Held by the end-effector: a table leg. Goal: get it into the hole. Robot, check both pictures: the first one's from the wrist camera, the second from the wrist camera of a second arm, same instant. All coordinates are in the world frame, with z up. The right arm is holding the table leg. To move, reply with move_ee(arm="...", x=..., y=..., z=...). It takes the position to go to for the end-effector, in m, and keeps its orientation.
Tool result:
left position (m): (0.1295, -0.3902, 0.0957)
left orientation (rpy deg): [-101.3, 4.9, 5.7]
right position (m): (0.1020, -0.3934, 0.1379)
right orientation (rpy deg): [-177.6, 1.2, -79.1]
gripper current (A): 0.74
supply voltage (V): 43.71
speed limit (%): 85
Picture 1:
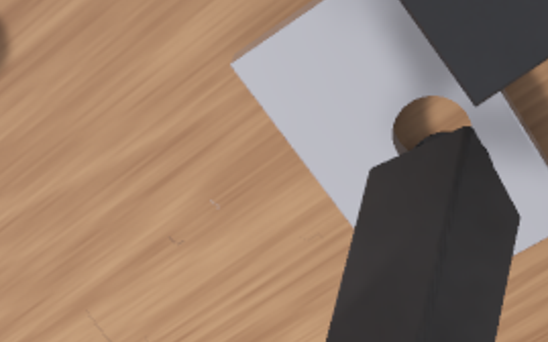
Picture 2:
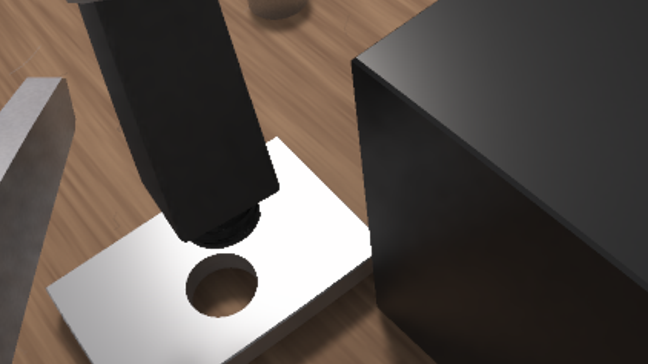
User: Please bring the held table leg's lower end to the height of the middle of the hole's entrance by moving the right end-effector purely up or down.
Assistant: move_ee(arm="right", x=0.1020, y=-0.3934, z=0.1072)
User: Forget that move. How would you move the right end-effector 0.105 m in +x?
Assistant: move_ee(arm="right", x=0.2070, y=-0.3934, z=0.1379)
